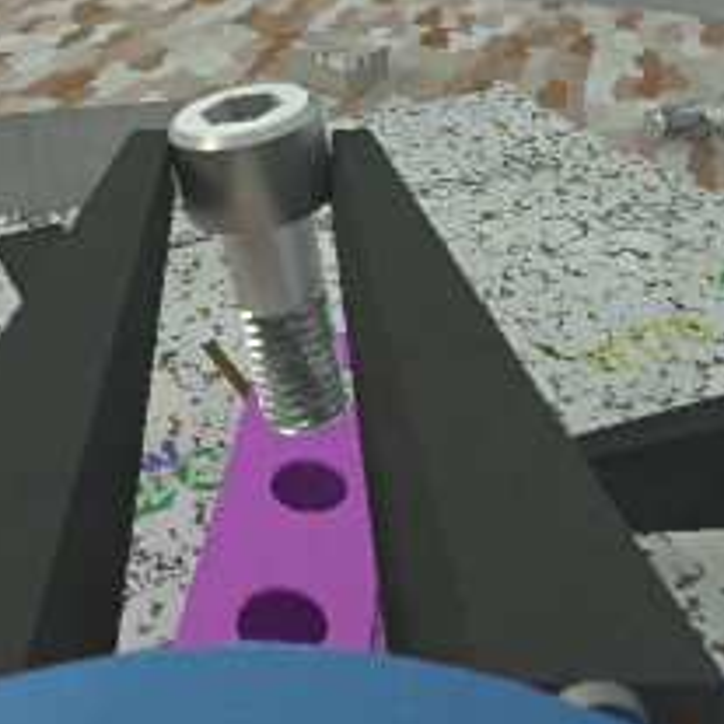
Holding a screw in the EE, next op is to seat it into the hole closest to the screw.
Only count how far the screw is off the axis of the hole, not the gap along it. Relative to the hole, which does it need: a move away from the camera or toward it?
toward
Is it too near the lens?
No
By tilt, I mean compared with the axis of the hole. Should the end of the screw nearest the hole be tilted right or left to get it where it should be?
left
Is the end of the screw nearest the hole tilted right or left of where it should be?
right
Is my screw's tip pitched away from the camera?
No.
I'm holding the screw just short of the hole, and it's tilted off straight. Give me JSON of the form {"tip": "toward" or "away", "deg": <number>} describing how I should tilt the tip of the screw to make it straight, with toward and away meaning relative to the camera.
{"tip": "away", "deg": 2}
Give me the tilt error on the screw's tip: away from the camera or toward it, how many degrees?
Toward the camera, 2°
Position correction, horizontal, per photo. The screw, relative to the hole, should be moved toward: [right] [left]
Left
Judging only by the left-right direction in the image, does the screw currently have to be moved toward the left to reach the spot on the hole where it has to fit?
Yes
